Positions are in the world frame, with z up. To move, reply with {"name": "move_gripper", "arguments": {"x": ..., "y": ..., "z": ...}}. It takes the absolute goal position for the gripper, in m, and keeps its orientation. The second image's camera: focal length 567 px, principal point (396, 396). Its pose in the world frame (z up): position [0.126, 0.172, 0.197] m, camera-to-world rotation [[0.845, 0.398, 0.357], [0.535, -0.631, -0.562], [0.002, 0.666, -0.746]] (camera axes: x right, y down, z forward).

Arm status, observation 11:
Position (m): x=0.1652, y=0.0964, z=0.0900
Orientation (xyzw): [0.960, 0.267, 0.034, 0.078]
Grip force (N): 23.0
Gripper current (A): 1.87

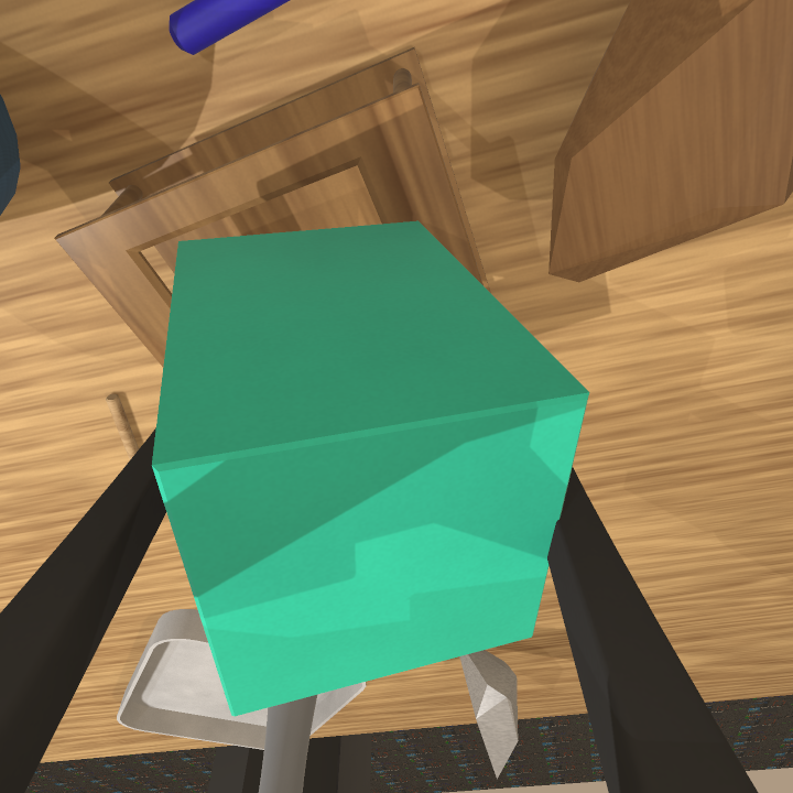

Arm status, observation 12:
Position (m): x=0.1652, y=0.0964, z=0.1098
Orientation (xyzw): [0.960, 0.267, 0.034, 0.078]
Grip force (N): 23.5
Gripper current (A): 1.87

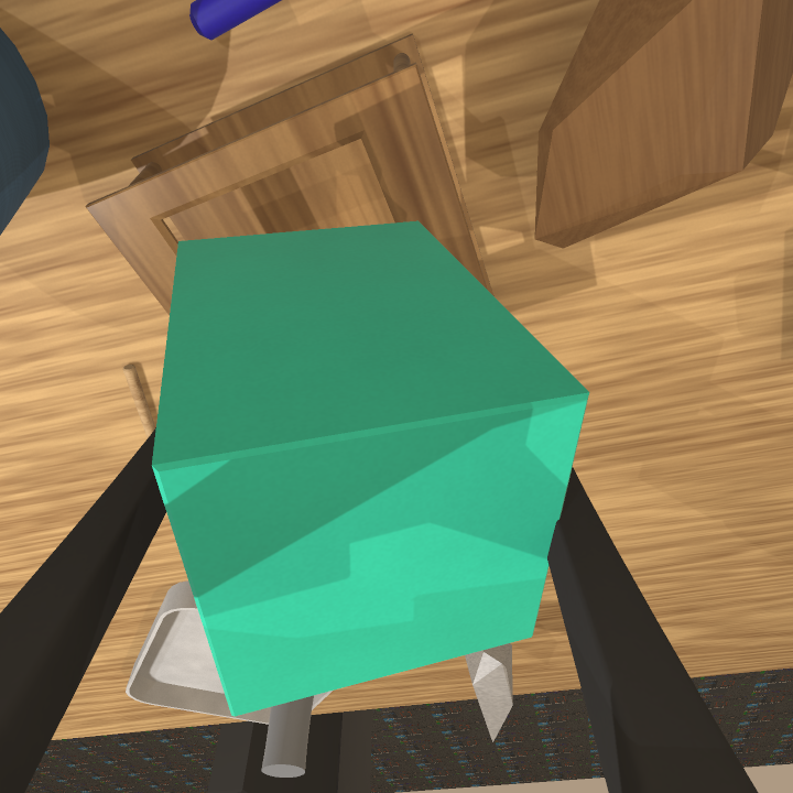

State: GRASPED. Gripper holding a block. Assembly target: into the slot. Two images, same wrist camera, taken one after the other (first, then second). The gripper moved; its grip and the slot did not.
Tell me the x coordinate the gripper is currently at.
0.1652 m
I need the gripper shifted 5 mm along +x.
{"name": "move_gripper", "arguments": {"x": 0.1702, "y": 0.0964, "z": 0.1098}}
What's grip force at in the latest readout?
23.5 N
